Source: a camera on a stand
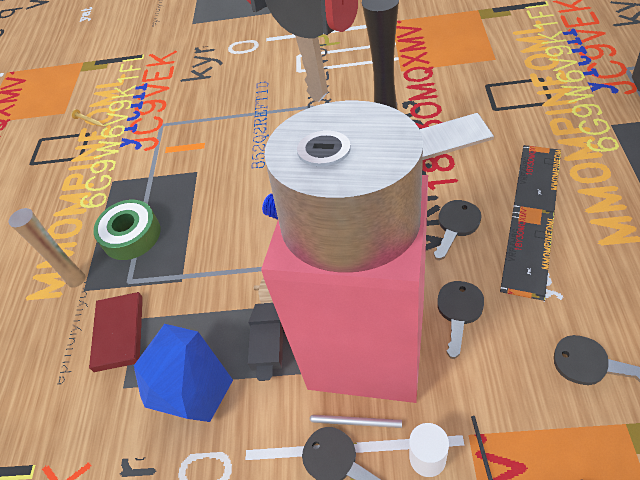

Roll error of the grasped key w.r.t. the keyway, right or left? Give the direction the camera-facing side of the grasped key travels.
left
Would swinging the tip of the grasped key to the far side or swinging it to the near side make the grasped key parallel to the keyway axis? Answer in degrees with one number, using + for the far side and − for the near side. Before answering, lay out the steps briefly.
If it were straight, the grasped key would be seen about 58° from end-on
It's seen about 59° from end-on
Its tail end leans 59 - 58 = 1° to the far side, so its tip points to the near side
Answer: 1
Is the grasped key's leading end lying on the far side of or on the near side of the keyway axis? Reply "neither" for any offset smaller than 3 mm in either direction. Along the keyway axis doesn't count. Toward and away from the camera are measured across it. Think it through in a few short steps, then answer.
Tip at [318, 99], keyway at [323, 146]
Gap along the axis ≈ 19.0 mm
Pushed straight in, it lands at [324, 144]
Its miss has a component of 2.2 px to the far side
Scale that way ≈ 1.65 px/mm
Offset = 2.2 / 1.65 = 1.3 mm
Answer: neither
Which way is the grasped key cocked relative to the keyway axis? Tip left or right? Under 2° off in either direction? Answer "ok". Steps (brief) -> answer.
Tip at [318, 99]
30 mm back along its center line: [301, 13]
If it were straight, that would be at [308, 13]
The difference has a component of 6.1 px left
At about 3.29 px/mm, that's 6.1 / 3.29 = 1.9 mm
Its tail end leans asin(1.9 / 30) = 4° that way, so its tip points right
Answer: right
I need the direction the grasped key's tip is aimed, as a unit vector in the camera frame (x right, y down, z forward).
[0.17, 0.70, 0.70]
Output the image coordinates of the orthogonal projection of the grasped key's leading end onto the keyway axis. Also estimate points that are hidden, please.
[317, 101]
